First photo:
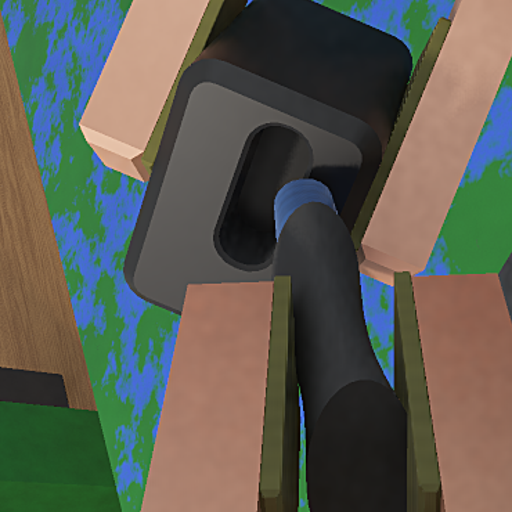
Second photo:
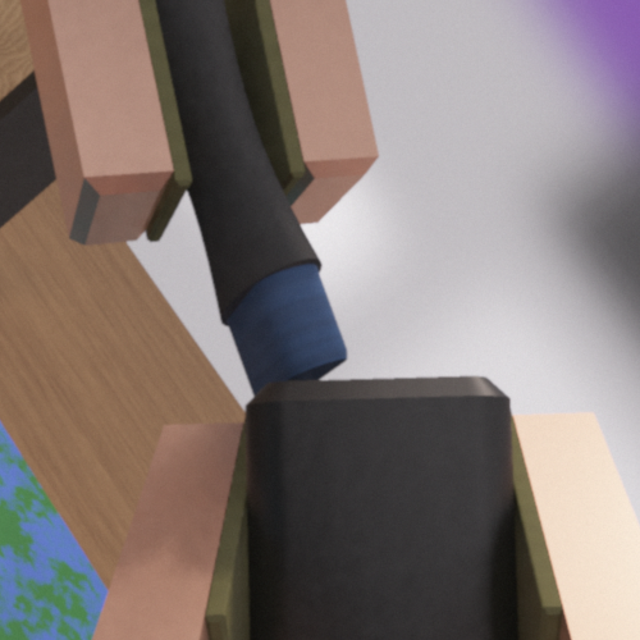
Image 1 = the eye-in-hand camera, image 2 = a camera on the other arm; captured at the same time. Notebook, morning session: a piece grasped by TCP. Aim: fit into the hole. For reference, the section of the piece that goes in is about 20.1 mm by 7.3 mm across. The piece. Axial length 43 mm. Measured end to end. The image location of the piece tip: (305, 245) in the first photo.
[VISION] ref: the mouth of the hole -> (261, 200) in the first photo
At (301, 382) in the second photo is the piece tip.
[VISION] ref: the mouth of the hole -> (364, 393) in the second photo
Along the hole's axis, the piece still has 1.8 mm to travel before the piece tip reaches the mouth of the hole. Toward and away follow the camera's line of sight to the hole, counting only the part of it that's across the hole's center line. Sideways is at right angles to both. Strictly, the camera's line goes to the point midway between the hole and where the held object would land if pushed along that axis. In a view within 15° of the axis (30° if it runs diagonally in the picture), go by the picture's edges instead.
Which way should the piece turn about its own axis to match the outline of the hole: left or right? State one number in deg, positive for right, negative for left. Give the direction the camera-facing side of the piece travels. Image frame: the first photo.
22.7
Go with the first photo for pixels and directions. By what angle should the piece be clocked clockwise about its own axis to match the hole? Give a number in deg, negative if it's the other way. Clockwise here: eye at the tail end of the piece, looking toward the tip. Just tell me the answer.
22.7
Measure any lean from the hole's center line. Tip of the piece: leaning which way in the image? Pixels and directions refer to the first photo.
Left
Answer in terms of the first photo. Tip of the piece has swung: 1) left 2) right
1
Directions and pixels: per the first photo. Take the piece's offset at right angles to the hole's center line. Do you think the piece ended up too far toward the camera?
No
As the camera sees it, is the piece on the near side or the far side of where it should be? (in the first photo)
the far side
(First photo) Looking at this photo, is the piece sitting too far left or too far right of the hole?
It's sitting too far right.
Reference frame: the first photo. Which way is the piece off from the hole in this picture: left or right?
right
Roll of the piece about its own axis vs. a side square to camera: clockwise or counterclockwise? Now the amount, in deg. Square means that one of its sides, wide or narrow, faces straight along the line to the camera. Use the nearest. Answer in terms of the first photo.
9.0° clockwise
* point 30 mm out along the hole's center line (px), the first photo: (196, 318)
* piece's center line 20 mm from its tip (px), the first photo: (327, 337)
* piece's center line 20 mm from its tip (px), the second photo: (241, 219)
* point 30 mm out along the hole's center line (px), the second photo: (357, 129)
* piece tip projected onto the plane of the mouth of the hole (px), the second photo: (301, 397)
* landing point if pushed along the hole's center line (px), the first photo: (307, 239)
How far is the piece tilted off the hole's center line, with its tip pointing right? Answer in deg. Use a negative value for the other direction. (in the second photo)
18.5
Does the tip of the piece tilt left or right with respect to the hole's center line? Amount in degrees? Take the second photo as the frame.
18.5° right
